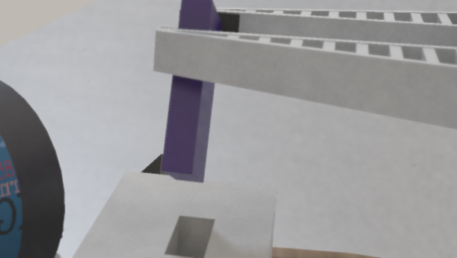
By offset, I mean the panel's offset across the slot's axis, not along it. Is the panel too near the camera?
No
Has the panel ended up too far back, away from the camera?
Yes
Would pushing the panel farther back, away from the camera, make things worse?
Yes
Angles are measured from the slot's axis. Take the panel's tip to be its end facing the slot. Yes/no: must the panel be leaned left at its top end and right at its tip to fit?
yes
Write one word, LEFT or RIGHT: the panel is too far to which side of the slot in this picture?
LEFT
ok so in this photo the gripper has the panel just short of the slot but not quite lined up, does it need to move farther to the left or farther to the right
farther to the right
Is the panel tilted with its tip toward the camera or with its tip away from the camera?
It's tilted 20° with its tip toward the camera.
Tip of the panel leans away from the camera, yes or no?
No
